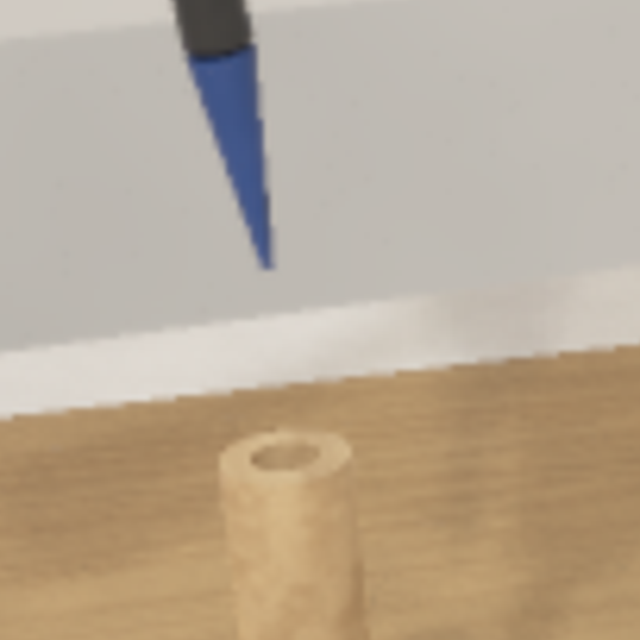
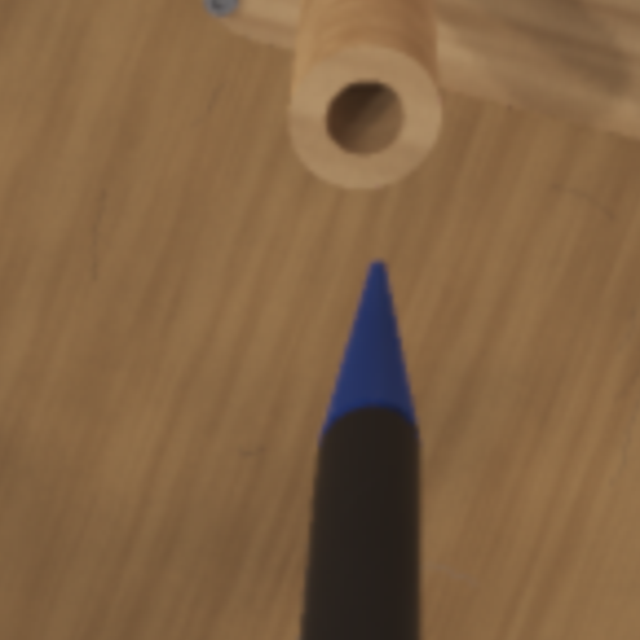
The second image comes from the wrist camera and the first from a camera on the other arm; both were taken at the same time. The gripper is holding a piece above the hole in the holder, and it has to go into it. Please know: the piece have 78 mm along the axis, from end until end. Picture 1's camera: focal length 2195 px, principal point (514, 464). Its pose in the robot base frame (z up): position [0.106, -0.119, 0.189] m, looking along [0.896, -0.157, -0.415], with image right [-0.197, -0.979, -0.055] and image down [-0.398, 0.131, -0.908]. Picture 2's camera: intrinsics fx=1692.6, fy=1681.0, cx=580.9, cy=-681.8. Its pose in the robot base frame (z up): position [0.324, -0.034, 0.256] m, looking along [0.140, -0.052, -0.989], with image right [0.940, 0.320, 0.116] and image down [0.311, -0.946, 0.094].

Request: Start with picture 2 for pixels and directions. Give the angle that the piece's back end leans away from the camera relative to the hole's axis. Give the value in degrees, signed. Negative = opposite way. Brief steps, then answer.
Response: If it were straight, the piece would be seen about 35° from end-on
It's seen about 28° from end-on
Its back end leans 35 - 28 = 7° toward the camera, so its leading end points away from the camera
Final answer: -7
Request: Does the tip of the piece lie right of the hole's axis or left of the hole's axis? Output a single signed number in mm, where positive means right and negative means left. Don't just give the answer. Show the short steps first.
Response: Leading end at (377, 268), hole at (365, 117)
Gap along the axis ≈ 24.2 mm
Pushed straight in, it lands at (378, 125)
Its miss has a component of 13.3 px right
Scale that way ≈ 9.23 px/mm
Offset = 13.3 / 9.23 = 1.4 mm
Final answer: +1.4
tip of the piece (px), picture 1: (267, 266)
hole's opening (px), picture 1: (285, 456)
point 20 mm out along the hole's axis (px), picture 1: (269, 304)
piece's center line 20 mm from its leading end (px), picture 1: (233, 108)
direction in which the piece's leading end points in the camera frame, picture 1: [0.15, 0.86, 0.48]
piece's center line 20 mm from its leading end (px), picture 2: (371, 396)
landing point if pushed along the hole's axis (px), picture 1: (287, 450)
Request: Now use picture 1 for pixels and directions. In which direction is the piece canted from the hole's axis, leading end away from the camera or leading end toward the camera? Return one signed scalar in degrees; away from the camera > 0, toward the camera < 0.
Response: +4
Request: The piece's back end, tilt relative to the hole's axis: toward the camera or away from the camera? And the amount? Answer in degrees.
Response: toward, 4 degrees
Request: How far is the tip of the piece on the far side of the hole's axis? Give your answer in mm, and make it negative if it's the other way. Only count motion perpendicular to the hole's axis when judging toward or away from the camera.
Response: +1.7
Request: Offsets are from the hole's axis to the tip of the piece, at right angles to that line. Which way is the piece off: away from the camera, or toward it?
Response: away
